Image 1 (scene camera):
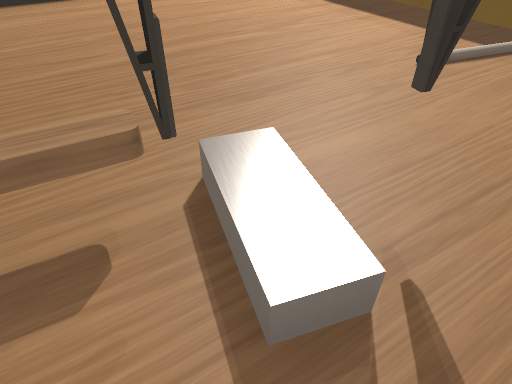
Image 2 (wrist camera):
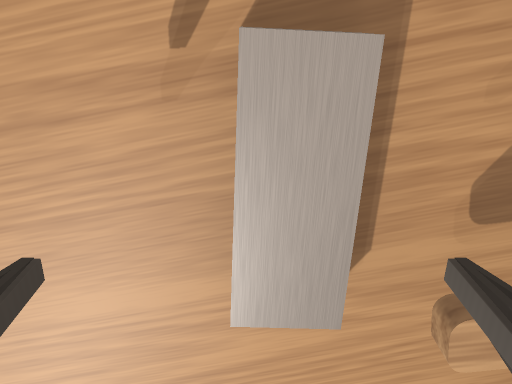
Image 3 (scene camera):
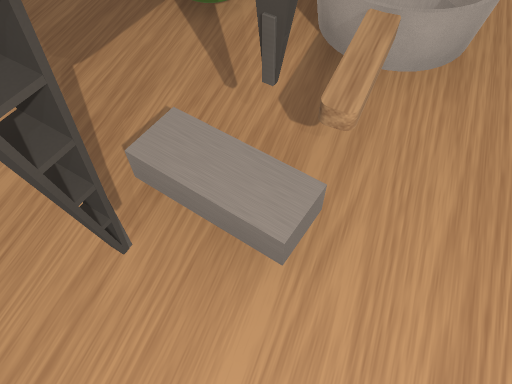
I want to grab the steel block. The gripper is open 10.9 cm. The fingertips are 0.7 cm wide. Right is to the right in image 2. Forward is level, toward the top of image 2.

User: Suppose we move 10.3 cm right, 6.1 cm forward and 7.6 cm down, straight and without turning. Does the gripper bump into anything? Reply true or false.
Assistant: true

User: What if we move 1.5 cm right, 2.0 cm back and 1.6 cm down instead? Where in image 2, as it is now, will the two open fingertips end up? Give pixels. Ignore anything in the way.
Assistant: (122, 295) and (458, 294)

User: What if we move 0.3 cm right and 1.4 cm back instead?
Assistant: (63, 310) and (447, 309)
